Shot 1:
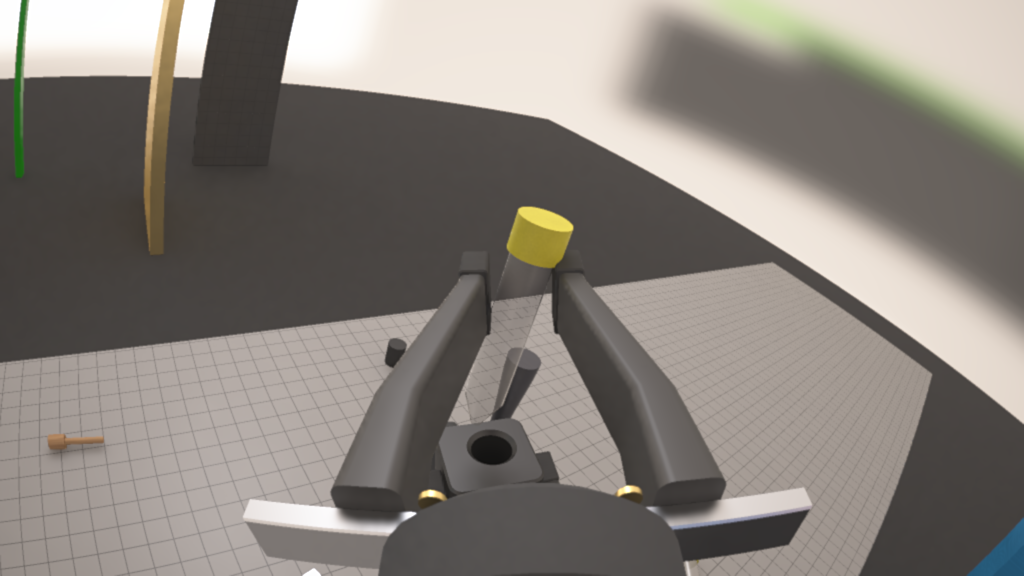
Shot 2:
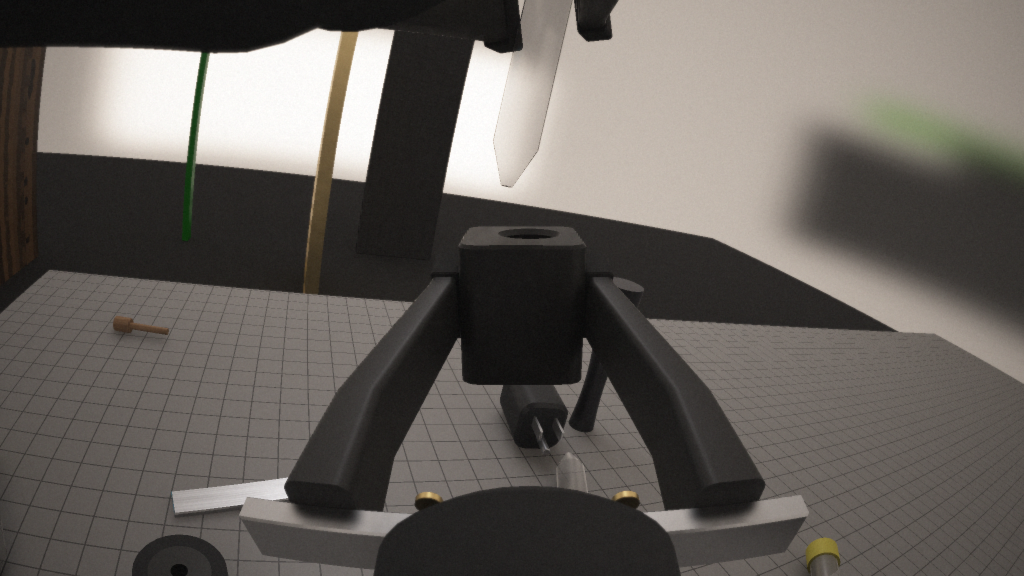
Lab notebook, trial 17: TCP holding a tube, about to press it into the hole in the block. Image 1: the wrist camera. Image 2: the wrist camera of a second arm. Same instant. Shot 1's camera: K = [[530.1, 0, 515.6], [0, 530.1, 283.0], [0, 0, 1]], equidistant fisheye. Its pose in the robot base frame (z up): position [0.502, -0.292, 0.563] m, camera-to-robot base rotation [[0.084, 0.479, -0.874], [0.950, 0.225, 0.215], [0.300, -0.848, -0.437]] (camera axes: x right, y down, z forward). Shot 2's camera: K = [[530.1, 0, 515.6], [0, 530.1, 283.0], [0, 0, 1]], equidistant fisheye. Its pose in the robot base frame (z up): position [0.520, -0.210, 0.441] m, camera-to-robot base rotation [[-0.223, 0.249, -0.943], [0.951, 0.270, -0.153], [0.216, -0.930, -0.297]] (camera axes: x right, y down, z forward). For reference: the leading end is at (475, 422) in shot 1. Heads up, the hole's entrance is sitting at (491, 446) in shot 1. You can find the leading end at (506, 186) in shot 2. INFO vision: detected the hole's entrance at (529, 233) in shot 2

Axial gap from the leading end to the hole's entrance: 16.3 mm
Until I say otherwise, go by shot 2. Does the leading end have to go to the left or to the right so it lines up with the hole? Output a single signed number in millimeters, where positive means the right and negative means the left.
7.9
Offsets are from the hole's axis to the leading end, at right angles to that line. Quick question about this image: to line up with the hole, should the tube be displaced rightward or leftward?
It should be displaced rightward.
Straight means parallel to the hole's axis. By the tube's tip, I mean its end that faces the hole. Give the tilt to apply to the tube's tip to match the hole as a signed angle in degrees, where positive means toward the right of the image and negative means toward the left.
+12.4°
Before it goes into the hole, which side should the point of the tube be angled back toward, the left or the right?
It should be angled back toward the right.
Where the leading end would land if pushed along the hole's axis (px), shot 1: (474, 449)
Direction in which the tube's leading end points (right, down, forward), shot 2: [-0.22, 0.94, 0.27]
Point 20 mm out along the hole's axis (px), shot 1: (494, 413)
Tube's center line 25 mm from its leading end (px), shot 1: (491, 375)
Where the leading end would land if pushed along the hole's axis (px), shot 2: (506, 233)
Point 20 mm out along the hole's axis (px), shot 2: (529, 175)
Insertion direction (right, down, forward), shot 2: [0.00, 0.97, 0.26]
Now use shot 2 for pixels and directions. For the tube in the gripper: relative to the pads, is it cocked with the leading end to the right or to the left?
Left
